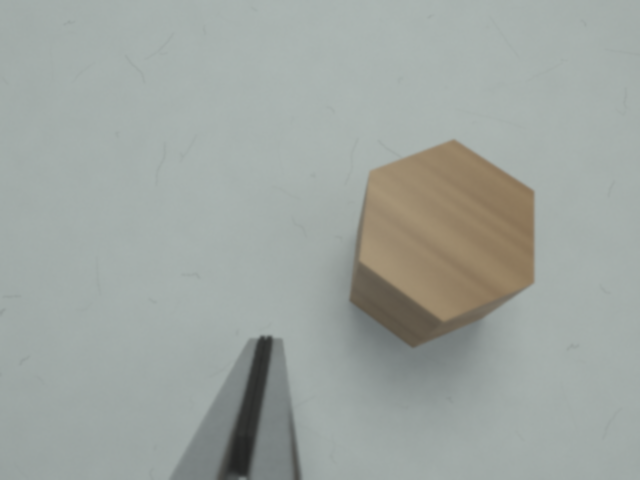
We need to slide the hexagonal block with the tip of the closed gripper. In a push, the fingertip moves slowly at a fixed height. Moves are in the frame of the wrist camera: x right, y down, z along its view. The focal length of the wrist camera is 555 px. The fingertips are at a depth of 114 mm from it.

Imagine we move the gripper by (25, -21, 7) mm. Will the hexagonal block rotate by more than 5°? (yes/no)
yes

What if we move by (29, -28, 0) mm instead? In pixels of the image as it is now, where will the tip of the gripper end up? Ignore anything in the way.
(405, 217)
